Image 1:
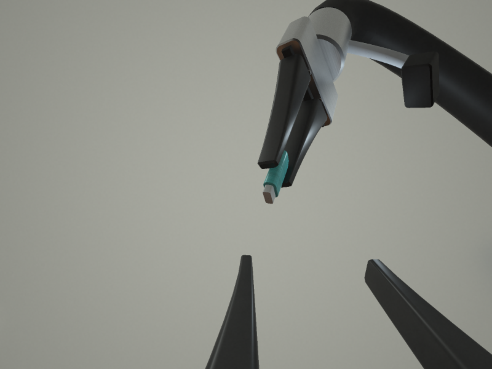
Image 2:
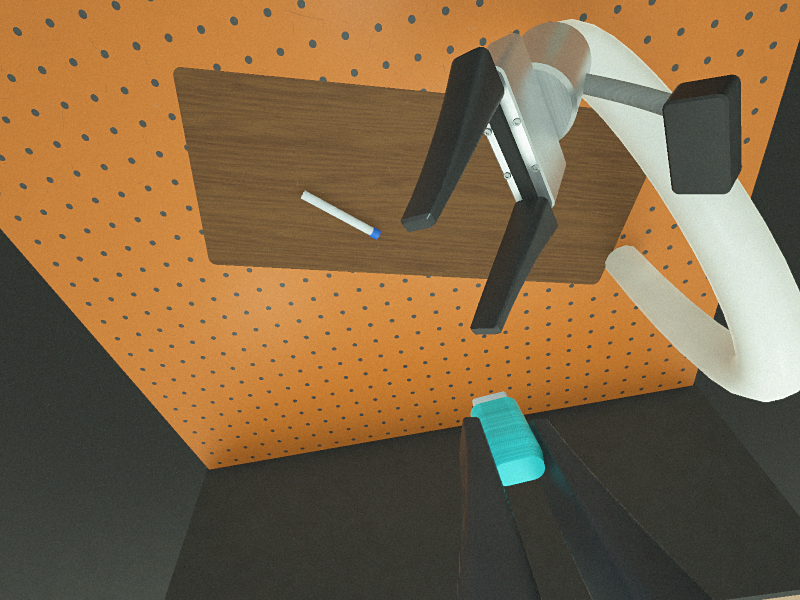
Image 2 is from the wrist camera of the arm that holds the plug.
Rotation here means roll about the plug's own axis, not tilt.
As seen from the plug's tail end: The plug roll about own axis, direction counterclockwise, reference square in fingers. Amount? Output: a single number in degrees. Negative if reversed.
18
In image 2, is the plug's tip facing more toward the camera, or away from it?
Away
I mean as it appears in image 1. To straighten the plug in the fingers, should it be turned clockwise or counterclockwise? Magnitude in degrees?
Counterclockwise, 18 degrees
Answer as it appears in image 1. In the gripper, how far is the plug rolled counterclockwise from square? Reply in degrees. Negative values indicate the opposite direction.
-18
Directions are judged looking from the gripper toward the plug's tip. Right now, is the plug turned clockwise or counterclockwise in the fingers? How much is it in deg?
Counterclockwise, 18 degrees
